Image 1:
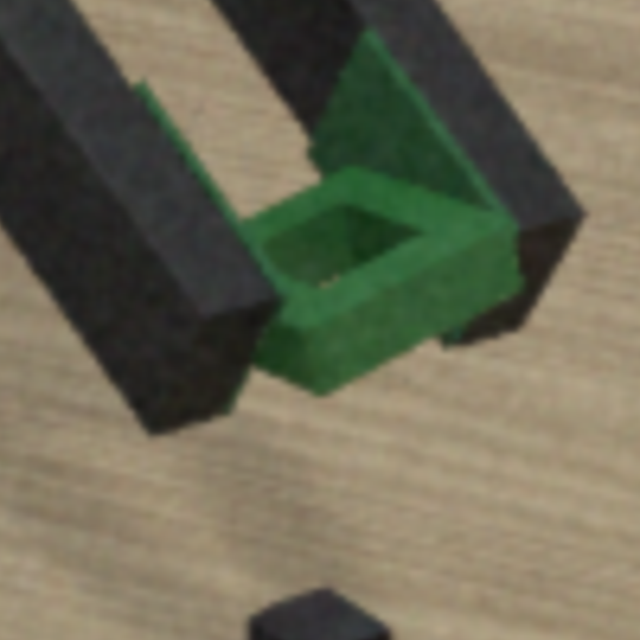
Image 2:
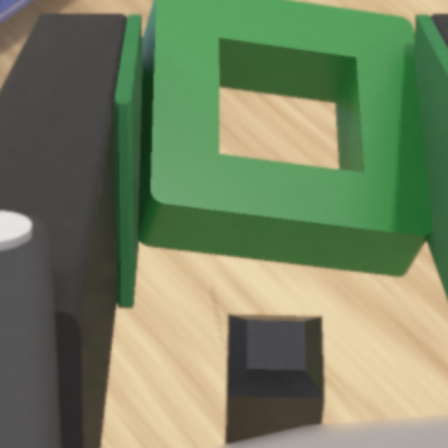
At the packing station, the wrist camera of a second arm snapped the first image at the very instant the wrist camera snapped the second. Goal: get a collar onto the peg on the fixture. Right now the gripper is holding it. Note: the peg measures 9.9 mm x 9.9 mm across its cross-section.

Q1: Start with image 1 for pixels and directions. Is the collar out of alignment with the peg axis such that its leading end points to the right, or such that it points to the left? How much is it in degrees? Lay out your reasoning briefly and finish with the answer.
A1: Leading end at (344, 311)
10 mm back along its center line: (323, 212)
If it were straight, that would be at (346, 207)
The difference has a component of 23.0 px to the left
At about 11.23 px/mm, that's 23.0 / 11.23 = 2.0 mm
Its back end leans asin(2.0 / 10) = 12° that way, so its leading end points to the right
Answer: Right, 12 deg

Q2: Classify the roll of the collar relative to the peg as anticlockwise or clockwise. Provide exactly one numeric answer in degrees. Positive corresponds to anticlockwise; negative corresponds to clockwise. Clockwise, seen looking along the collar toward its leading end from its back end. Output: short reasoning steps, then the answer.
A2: Across its leading end, its midline runs from (241, 366) to (444, 258)
Matched to the peg, that would run from (239, 365) to (446, 259)
So it's rolled about 2° anticlockwise
Answer: 2

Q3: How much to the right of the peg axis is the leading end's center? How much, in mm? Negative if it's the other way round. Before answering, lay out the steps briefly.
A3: Leading end at (344, 311), peg at (319, 605)
Gap along the axis ≈ 29.7 mm
Pushed straight on, it lands at (340, 604)
Its miss has a component of 20.5 px to the right
Scale that way ≈ 10.65 px/mm
Offset = 20.5 / 10.65 = 1.9 mm
Answer: 1.9
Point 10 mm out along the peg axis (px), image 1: (321, 508)
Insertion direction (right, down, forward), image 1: [0.00, 0.90, 0.43]
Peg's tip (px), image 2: (276, 344)
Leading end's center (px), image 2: (270, 149)
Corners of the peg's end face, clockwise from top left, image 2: (247, 319), (304, 320), (305, 370), (247, 368)
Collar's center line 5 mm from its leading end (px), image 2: (284, 116)
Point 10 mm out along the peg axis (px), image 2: (280, 287)
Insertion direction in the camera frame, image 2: [0.00, 0.68, 0.74]
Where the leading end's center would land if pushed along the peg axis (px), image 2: (260, 335)
